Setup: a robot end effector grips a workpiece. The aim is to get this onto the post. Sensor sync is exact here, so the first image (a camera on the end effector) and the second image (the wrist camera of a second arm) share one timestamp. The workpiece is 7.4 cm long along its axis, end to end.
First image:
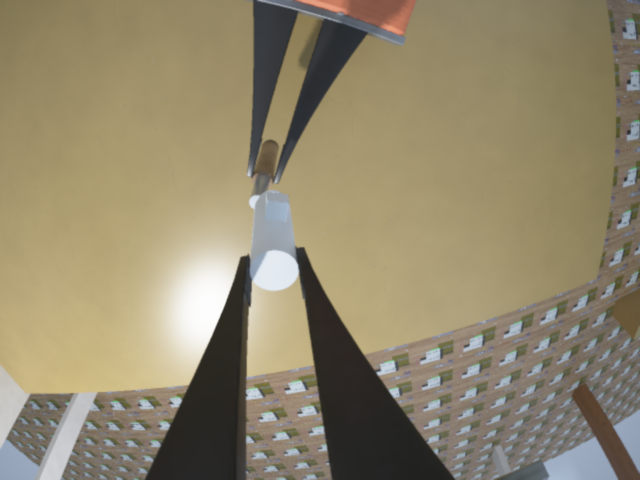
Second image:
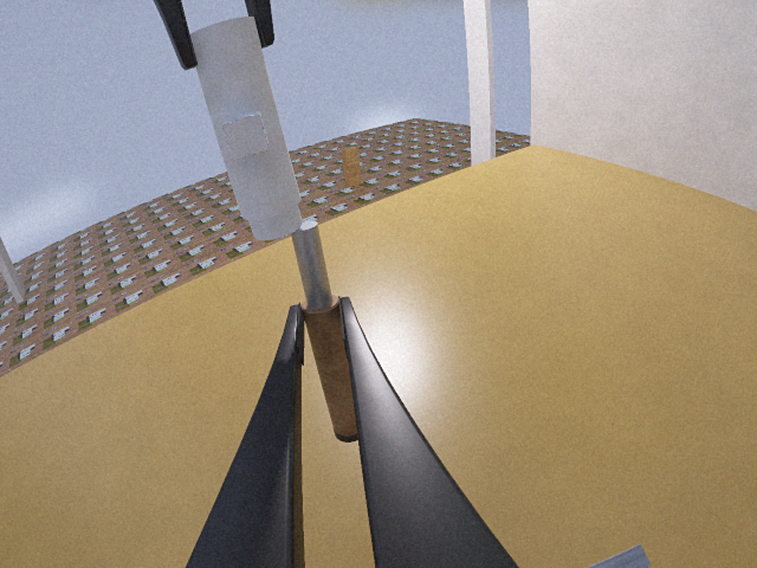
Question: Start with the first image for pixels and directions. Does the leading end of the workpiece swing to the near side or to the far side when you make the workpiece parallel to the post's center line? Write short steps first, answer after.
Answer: Leading end at (272, 203)
50 mm back along its center line: (273, 243)
If it were straight, that would be at (265, 249)
The difference has a component of 6.4 px to the near side
At about 1.59 px/mm, that's 6.4 / 1.59 = 4.0 mm
Its tail end leans asin(4.0 / 50) = 5° that way, so its leading end points to the far side
Answer: Near side
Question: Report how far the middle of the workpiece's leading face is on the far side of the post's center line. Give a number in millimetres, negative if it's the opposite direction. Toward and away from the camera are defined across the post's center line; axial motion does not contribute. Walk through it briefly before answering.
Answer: The first image: leading end at (272, 203), post at (257, 202)
The second image: leading end at (278, 229), post at (303, 225)
Let g be the gap along the axis, d the offset away from the first image's camera, and s the offset to the right in the first image
s ≈ 9.3 mm
In the first image it looks -1.6 mm out along the axis: 0.48 g + 0.88 d - 0.04 s = -1.6
In the second image it looks 0.8 mm out along the axis: 0.96 g + 0.29 d + 0.01 s = 0.8
Solving: g = 1.4 mm, d = -2.2 mm
Answer: -2.2
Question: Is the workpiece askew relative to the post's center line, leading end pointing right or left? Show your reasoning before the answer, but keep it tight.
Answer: Leading end at (272, 203)
50 mm back along its center line: (273, 243)
If it were straight, that would be at (265, 249)
The difference has a component of 6.4 px right
At about 1.95 px/mm, that's 6.4 / 1.95 = 3.3 mm
Its tail end leans asin(3.3 / 50) = 4° that way, so its leading end points left
Answer: Left
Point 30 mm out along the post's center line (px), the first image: (252, 227)
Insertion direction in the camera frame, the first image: [-0.02, -0.57, 0.82]
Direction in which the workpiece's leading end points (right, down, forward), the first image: [-0.10, -0.51, 0.85]
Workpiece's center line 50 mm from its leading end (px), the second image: (238, 95)
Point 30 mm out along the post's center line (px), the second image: (287, 146)
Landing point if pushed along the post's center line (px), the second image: (279, 232)
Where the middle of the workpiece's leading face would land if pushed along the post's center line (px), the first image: (272, 202)
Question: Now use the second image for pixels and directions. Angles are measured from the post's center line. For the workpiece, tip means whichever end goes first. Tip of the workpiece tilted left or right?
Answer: Right
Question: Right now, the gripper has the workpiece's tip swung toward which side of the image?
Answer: Right
